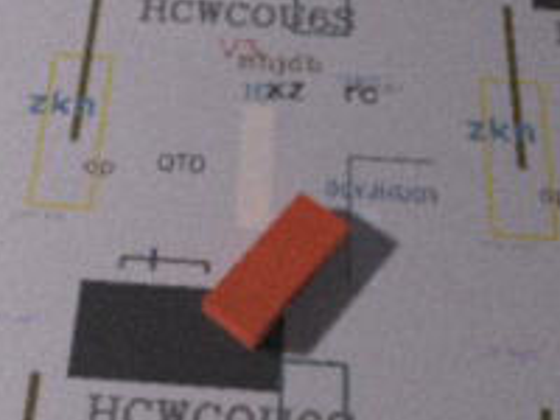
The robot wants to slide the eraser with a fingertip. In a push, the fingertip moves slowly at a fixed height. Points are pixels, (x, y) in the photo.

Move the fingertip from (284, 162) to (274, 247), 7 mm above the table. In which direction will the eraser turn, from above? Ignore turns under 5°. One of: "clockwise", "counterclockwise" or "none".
clockwise
